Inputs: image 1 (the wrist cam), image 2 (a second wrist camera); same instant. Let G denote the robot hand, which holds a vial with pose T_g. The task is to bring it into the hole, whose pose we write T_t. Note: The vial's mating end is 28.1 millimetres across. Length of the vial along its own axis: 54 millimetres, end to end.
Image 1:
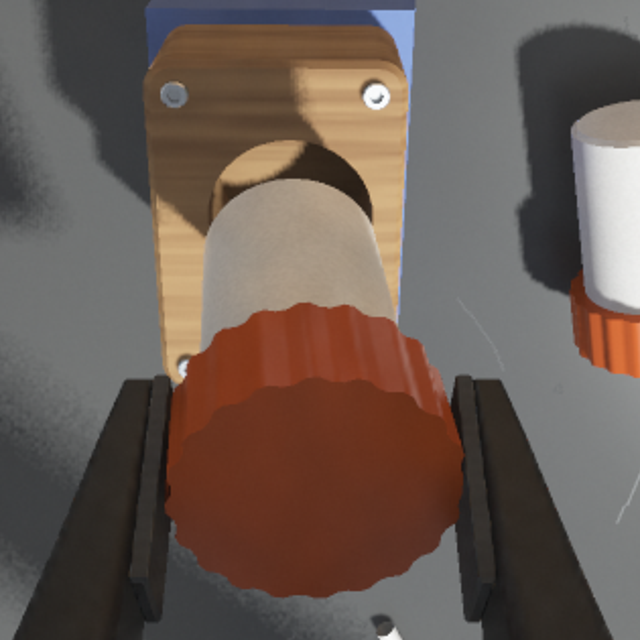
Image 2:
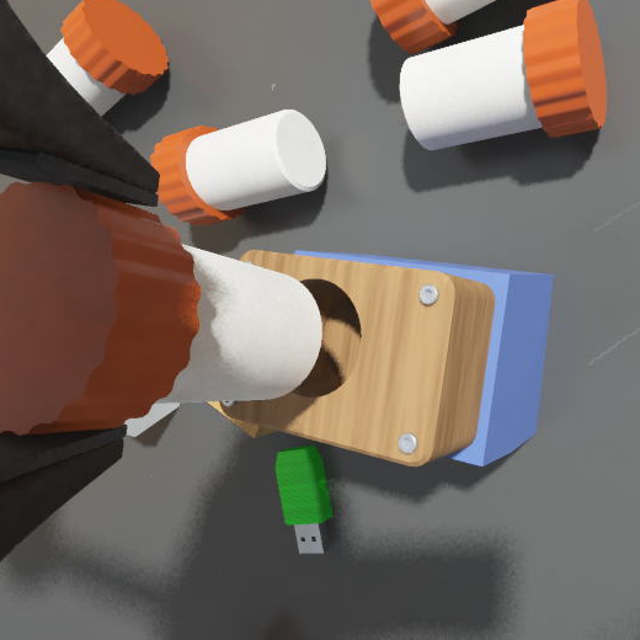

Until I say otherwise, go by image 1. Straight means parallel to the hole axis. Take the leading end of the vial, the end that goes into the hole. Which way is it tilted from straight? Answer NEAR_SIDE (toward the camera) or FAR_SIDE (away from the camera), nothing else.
NEAR_SIDE

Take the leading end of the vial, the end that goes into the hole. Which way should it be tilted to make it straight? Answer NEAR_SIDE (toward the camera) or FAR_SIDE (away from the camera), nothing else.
FAR_SIDE

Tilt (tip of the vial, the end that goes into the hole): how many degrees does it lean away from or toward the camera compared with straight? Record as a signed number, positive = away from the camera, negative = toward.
-5°

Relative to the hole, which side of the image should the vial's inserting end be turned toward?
Right
